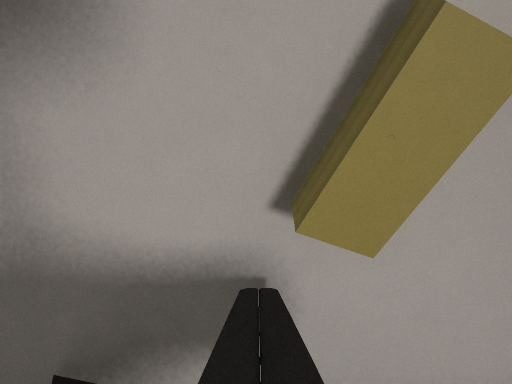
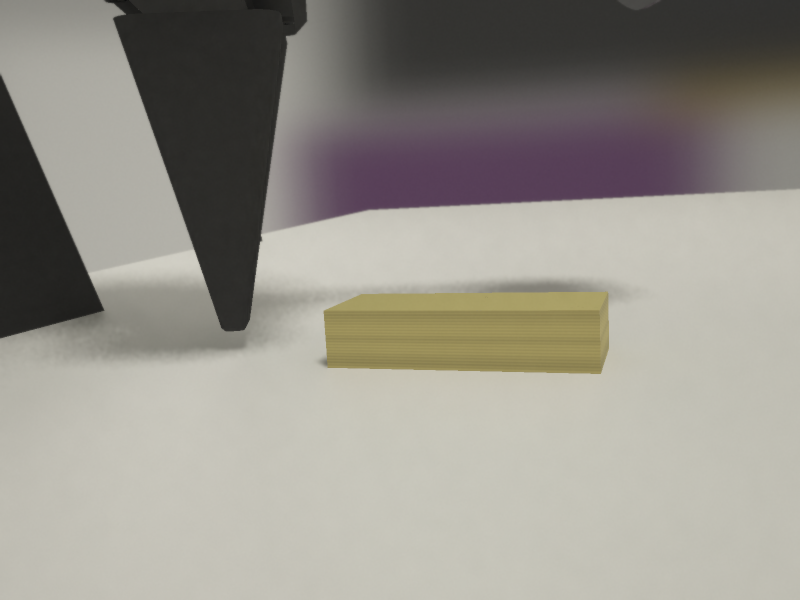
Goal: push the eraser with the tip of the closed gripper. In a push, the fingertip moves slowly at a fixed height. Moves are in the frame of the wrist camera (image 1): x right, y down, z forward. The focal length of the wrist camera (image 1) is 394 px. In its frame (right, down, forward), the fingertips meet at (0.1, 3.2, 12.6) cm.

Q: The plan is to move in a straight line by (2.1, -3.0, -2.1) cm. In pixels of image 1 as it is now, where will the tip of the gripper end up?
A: (339, 202)

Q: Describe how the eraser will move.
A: It slides along with almost no turn.
